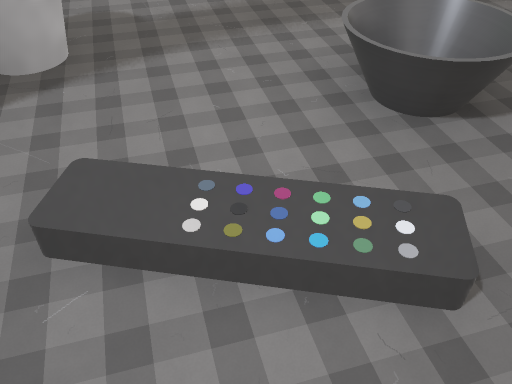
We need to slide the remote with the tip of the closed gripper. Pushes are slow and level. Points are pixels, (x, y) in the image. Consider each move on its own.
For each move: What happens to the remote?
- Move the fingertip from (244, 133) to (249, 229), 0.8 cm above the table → It slides along with almost no turn.
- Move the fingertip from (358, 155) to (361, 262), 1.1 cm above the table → It slides, and turns clockwise by about 30° (seen from above).
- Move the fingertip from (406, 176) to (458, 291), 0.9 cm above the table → It slides, and turns clockwise by about 25° (seen from above).
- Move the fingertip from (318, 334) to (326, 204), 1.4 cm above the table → It slides, and turns counterclockwise by about 30° (seen from above).
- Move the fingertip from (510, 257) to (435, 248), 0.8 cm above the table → It slides along with almost no turn.
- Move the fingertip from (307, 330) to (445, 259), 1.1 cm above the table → It slides, and turns counterclockwise by about 15° (seen from above).
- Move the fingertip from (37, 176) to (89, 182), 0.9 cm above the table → It slides along with almost no turn.
